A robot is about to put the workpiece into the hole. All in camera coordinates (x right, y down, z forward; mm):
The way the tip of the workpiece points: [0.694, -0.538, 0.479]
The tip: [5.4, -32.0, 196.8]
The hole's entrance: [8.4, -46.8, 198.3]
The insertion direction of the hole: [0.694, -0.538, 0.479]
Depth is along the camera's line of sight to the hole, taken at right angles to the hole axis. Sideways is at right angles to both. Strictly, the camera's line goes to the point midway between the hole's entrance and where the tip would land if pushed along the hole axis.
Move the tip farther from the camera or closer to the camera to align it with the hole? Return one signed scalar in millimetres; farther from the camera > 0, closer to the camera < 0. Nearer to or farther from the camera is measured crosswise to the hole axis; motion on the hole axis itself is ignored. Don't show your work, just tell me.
-2
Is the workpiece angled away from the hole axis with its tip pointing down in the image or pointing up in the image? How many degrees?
0°
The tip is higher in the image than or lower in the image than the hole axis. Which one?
Lower
